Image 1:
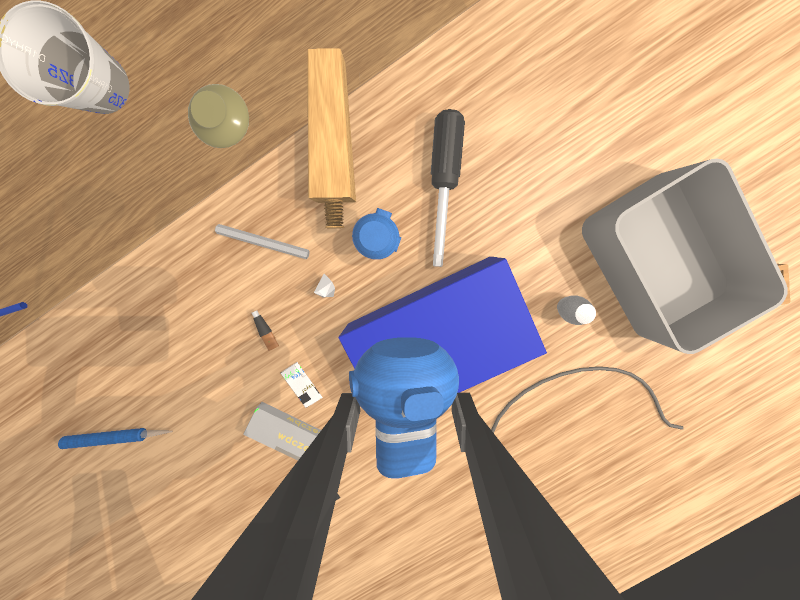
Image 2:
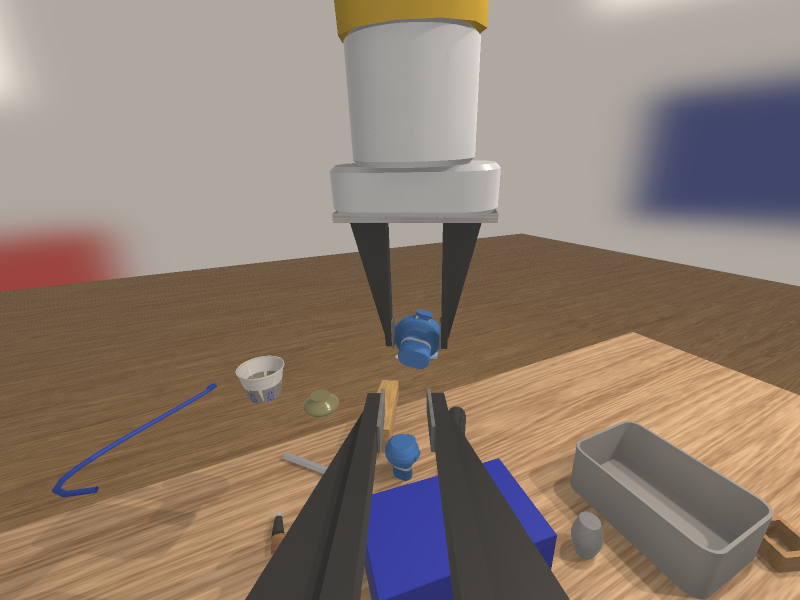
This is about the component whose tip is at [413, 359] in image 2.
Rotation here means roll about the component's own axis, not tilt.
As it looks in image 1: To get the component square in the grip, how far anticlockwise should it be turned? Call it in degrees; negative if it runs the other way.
-15
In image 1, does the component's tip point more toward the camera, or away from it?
away
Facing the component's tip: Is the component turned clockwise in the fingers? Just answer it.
yes
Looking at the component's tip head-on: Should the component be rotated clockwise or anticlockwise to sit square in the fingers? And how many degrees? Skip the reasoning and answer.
anticlockwise, 15°
